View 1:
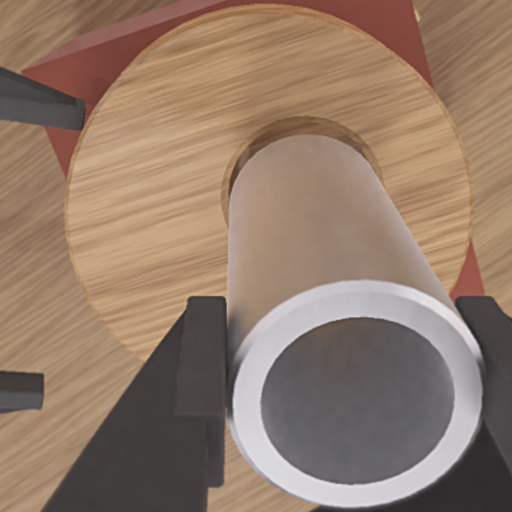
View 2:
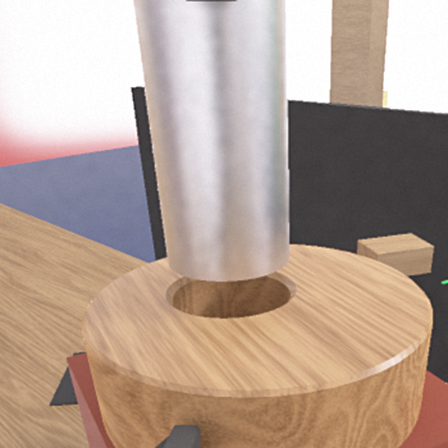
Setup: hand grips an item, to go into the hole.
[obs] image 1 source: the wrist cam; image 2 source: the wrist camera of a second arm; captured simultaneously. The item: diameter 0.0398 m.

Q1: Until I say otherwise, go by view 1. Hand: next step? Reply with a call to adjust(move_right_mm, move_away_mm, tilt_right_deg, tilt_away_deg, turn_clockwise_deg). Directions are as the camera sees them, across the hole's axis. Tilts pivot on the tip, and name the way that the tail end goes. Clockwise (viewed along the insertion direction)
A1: adjust(0.0, 0.0, 0, 0, 0)
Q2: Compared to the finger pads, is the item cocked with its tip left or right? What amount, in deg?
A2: 0 degrees
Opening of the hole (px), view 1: (302, 196)
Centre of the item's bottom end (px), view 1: (306, 209)
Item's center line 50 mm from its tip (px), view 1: (326, 289)
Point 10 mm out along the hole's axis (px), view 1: (305, 208)
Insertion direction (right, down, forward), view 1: [0.00, -0.34, 0.94]
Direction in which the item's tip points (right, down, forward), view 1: [0.00, -0.34, 0.94]
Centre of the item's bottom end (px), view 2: (229, 258)
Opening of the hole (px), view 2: (231, 289)
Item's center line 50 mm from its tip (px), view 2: (216, 87)
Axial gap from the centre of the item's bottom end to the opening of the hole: 0.0112 m
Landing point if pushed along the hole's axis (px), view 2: (231, 289)
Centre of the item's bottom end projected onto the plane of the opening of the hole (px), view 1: (302, 196)
